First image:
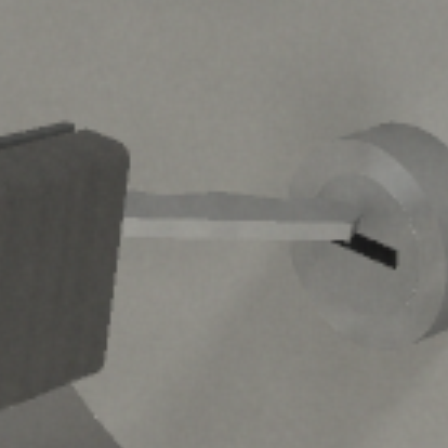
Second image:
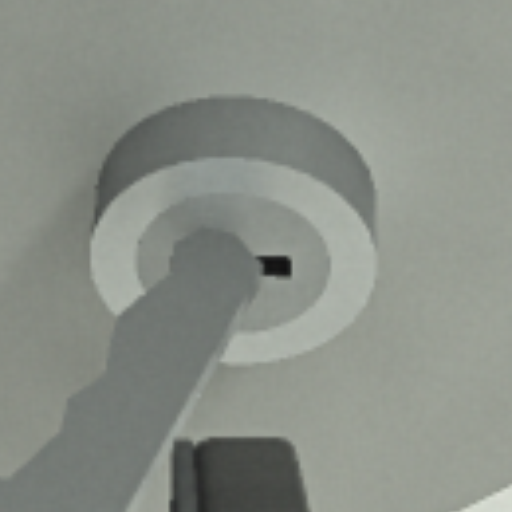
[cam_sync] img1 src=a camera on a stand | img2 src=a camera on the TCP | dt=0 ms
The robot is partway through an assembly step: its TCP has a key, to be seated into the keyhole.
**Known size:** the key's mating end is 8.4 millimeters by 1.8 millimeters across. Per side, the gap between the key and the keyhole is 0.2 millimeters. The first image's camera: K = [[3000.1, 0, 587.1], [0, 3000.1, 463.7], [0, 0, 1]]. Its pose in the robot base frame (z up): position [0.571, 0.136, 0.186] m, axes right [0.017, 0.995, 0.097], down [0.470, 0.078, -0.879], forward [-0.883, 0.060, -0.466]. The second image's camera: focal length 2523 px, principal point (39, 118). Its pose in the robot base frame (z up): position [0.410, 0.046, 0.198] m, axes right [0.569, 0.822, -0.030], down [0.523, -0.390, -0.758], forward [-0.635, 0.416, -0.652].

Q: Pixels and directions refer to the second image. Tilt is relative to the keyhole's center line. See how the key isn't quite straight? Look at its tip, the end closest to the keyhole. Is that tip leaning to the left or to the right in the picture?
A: Right

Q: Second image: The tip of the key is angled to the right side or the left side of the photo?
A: It is angled to the right side.

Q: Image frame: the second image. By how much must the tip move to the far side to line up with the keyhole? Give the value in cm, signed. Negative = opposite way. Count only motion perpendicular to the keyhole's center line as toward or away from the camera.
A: 0.29

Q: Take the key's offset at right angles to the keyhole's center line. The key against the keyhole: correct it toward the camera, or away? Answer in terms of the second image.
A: away

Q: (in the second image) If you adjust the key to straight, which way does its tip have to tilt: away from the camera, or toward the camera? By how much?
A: Toward the camera, 11 degrees

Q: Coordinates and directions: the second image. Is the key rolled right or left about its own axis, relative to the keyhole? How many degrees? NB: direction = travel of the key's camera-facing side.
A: right, 1°
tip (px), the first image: (353, 216)
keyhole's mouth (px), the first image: (364, 245)
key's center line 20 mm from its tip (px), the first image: (173, 211)
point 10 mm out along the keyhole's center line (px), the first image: (291, 273)
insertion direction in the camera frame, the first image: [0.63, -0.31, 0.71]
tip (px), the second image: (218, 241)
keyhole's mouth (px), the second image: (232, 264)
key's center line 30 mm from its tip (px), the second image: (77, 479)
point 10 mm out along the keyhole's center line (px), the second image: (227, 362)
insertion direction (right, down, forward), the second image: [0.09, -0.65, 0.75]
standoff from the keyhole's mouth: 0.07 cm
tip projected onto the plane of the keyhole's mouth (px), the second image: (218, 235)
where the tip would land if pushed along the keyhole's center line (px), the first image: (358, 214)

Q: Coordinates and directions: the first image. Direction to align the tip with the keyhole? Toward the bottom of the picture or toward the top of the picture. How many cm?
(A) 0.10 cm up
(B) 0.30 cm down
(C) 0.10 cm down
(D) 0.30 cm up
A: B

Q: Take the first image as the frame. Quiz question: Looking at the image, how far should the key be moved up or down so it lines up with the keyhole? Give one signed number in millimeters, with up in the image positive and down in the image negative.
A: -3.0 mm
